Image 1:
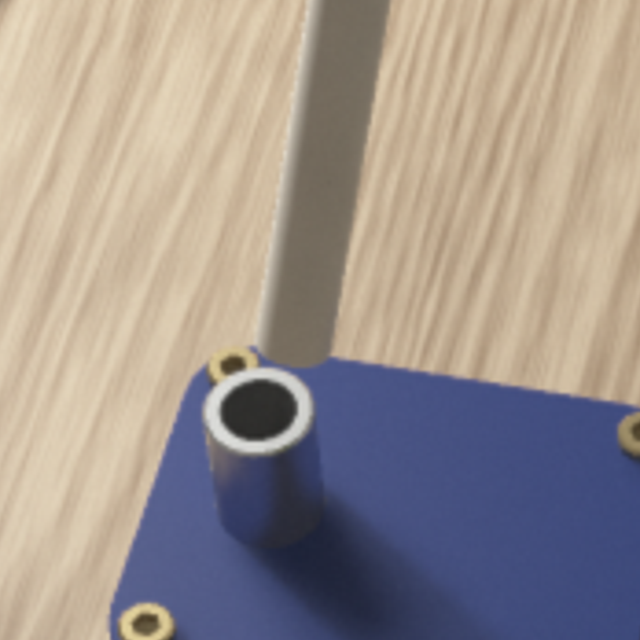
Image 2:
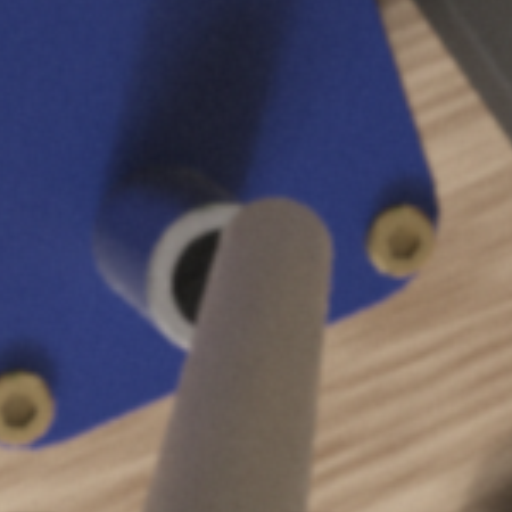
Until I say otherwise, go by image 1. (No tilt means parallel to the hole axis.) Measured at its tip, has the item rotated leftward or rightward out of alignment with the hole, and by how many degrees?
Leftward, 13°
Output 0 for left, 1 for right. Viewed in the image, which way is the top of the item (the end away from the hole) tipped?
1
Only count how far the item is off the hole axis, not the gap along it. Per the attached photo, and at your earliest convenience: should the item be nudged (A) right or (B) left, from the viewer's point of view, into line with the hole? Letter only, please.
B
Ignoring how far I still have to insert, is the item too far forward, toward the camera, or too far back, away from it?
It's too far forward.
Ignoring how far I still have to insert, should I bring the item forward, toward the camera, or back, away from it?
I should bring it back.
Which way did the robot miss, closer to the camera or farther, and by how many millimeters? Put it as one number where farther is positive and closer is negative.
-3.3 mm
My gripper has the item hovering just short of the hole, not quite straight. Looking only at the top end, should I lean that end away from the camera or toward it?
Toward the camera.
